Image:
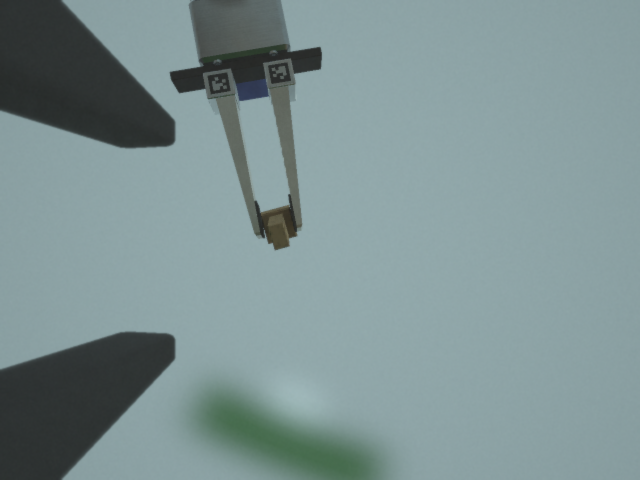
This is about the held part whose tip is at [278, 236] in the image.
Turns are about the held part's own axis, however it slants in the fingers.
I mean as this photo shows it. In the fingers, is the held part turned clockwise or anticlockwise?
anticlockwise
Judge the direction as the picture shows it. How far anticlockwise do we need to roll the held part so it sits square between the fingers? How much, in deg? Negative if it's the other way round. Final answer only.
-5
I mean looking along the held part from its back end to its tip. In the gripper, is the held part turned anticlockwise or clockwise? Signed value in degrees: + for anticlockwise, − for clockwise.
-5
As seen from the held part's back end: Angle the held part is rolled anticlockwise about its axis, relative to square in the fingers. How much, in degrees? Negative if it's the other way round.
-5
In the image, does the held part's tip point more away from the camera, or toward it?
toward
